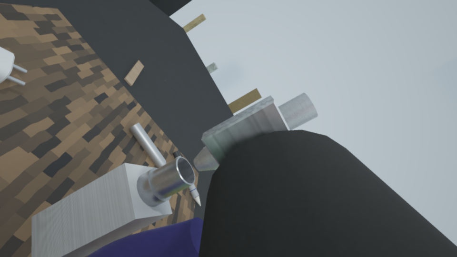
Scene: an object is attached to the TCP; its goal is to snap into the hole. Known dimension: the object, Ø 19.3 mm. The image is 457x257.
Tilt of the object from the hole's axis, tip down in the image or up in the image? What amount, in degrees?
0°
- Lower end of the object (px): [197, 164]
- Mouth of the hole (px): [186, 170]
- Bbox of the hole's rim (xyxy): [177, 157, 194, 183]
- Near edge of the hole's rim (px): [180, 173]
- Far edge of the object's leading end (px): [199, 163]
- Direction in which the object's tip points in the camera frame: [-0.86, 0.48, 0.19]
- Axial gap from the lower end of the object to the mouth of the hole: 10.9 mm
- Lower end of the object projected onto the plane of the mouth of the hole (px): [186, 171]
